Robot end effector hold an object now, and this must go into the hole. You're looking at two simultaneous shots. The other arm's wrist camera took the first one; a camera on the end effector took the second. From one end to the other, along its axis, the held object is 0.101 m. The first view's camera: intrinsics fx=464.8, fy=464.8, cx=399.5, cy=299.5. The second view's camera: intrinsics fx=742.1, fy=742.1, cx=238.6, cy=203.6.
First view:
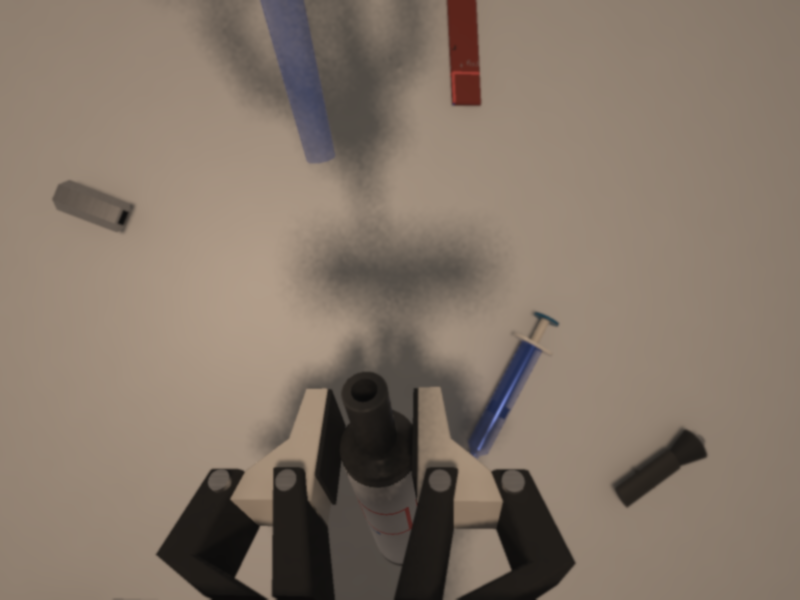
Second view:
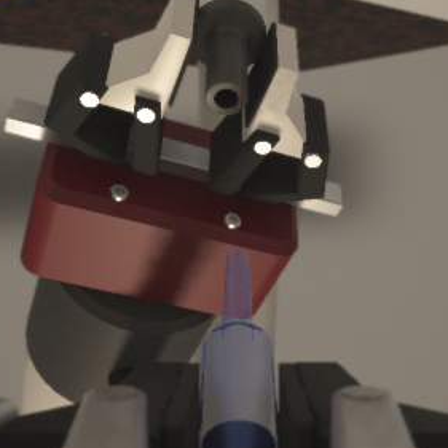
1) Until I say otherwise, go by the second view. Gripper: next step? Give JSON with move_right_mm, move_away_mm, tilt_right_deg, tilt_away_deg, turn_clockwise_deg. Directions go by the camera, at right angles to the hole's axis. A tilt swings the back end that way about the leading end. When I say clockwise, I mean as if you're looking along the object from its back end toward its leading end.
{"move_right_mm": -2.8, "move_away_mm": 4.2, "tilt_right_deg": 0, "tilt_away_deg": 13, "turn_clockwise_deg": 0}
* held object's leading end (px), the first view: [321, 158]
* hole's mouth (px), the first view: [364, 390]
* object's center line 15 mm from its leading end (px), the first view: [292, 41]
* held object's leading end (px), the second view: [237, 257]
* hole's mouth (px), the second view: [226, 98]
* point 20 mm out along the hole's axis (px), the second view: [225, 152]
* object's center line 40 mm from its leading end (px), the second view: [238, 423]
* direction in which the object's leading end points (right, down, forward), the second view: [-0.01, -0.53, 0.85]
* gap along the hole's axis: 55.2 mm
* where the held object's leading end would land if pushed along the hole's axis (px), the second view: [237, 85]
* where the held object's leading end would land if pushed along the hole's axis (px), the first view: [371, 371]

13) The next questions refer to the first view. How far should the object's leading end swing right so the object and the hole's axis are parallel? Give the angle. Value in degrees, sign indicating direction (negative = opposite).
-0.3

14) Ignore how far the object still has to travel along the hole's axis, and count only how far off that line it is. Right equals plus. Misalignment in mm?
2.6 mm

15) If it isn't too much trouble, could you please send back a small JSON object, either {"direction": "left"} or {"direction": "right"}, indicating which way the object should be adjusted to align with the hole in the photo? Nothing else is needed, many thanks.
{"direction": "left"}
